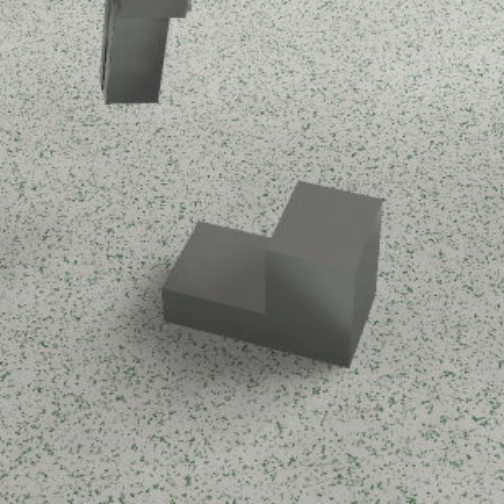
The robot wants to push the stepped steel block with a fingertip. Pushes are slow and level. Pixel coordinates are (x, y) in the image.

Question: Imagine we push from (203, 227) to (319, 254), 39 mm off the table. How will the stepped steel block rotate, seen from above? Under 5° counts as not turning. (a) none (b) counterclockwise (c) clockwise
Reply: b
